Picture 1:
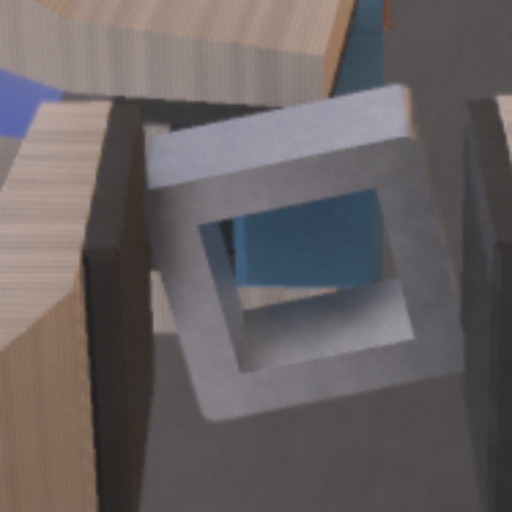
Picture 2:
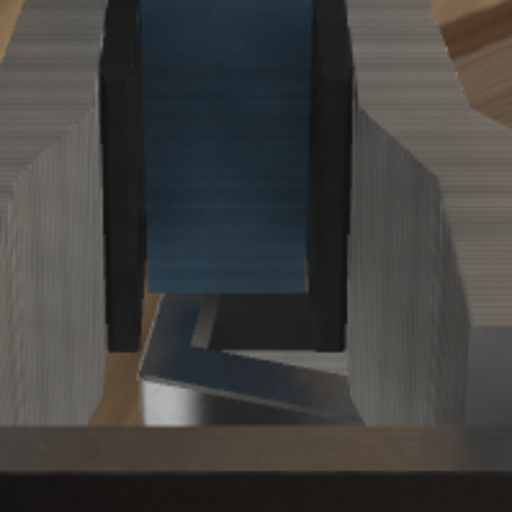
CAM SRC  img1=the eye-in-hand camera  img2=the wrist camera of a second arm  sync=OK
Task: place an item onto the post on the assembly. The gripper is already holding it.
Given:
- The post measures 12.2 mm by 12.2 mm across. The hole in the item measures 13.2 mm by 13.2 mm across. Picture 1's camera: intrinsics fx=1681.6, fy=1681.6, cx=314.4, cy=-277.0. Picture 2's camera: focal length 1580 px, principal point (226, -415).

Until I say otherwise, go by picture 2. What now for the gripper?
Tilt the item's rear end 3° nearer to the camera, pivoting on its leading end. Twist it 12° clockwise, as seen from its rear end. Shift the item 5.0 mm to the left. Then guide it straight on.
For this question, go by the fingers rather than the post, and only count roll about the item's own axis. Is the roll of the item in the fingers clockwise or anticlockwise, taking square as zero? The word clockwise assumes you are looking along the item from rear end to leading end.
Anticlockwise
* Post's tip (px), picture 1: (307, 232)
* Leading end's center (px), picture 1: (306, 222)
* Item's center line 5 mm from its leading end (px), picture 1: (306, 261)
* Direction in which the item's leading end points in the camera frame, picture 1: [-0.01, -0.30, 0.95]
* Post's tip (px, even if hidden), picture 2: (226, 241)
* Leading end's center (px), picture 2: (285, 292)
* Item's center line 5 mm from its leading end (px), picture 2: (285, 333)
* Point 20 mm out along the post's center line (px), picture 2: (226, 413)
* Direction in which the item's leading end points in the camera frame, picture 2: [0.00, -0.89, -0.45]
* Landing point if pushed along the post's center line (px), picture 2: (286, 239)
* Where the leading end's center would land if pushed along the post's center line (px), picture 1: (309, 179)
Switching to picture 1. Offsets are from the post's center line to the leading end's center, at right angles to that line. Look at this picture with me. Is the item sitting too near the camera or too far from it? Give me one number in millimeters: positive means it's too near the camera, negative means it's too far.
+5.0 mm
